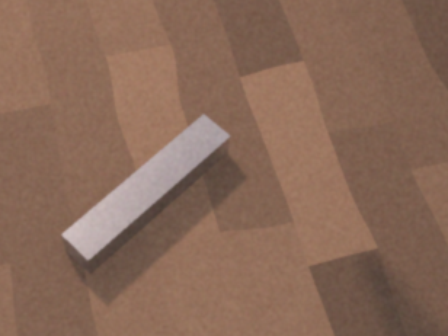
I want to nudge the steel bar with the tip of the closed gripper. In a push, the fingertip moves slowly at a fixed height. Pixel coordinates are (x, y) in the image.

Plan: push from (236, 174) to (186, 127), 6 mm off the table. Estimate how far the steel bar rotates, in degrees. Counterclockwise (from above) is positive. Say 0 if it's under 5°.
30
